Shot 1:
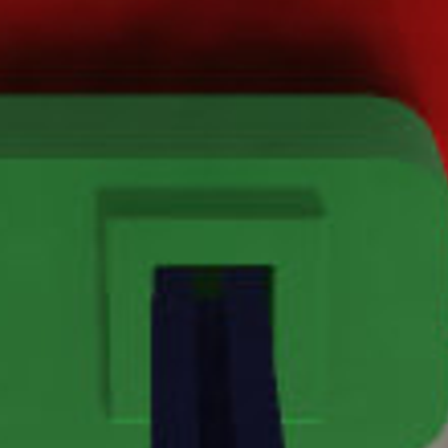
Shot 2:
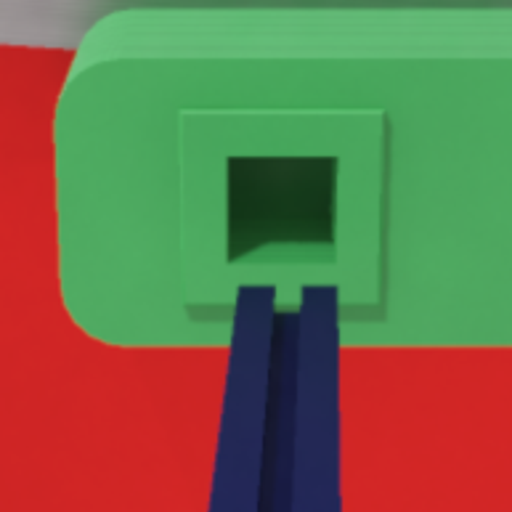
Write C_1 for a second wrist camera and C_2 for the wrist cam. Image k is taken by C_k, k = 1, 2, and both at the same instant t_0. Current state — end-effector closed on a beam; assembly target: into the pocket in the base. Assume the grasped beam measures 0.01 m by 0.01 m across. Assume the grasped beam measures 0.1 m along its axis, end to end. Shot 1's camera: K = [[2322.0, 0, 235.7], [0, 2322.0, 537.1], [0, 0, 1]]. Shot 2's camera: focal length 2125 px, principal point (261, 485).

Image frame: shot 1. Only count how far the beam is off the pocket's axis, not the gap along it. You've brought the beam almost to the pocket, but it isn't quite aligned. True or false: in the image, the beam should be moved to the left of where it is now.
False
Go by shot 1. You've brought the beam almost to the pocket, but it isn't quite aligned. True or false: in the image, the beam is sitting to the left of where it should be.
True
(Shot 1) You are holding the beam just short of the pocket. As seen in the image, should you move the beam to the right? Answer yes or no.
Yes
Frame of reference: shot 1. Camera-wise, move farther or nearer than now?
Farther
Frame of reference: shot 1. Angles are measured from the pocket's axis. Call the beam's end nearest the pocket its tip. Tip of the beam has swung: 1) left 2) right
1
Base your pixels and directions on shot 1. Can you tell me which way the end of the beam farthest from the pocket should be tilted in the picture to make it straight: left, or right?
Left
